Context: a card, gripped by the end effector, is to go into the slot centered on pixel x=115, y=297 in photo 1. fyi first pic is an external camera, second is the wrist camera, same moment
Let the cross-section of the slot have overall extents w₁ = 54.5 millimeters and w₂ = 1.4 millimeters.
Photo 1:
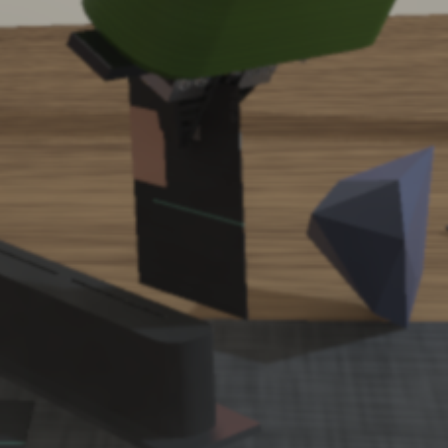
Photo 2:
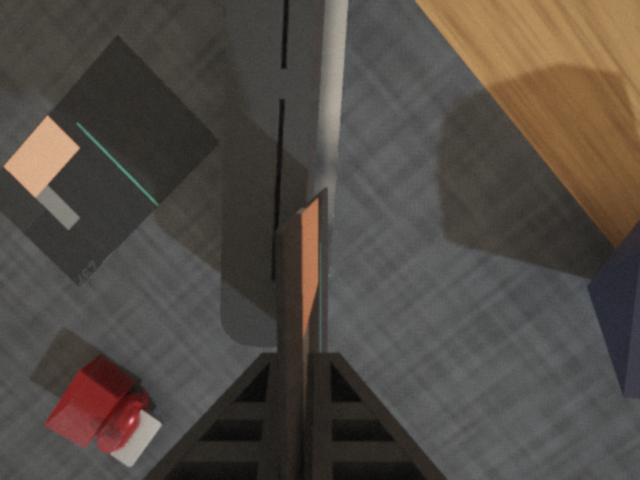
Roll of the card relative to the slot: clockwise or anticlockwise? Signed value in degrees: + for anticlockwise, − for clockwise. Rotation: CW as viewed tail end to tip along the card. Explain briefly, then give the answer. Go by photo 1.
Across its tip, its midline runs from [142, 284] to [244, 319]
Matched to the slot, that would run from [144, 283] to [241, 320]
So it's rolled about 3° anticlockwise
Final answer: 3
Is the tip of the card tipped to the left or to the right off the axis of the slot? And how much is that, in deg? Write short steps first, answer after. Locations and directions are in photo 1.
Tip at [191, 301]
50 mm back along its center line: [185, 171]
If it were straight, that would be at [185, 171]
The difference has a component of 0.3 px to the left
At about 2.78 px/mm, that's 0.3 / 2.78 = 0.1 mm
Its tail end leans asin(0.1 / 50) = 0° that way
Final answer: 0°
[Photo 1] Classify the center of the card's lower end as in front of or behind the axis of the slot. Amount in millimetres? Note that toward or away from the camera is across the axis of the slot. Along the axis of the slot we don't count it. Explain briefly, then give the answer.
Tip at [191, 301], slot at [115, 297]
Gap along the axis ≈ 0.8 mm
Pushed straight in, it lands at [191, 303]
Its miss has a component of 7.4 px toward the viewer
Scale that way ≈ 0.98 px/mm
Offset = 7.4 / 0.98 = 7.6 mm
Final answer: in front, 7.6 mm
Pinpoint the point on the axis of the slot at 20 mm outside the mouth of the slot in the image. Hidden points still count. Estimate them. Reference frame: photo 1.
[113, 246]
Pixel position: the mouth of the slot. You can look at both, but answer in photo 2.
[277, 193]
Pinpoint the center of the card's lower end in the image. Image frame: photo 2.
[326, 276]
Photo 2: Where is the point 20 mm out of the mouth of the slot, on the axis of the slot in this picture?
[264, 198]
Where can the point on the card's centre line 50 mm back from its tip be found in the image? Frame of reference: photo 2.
[312, 345]
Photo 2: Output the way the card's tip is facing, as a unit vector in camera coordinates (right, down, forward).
[0.07, -0.17, 0.98]
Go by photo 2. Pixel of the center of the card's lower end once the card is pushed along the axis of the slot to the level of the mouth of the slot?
[326, 275]
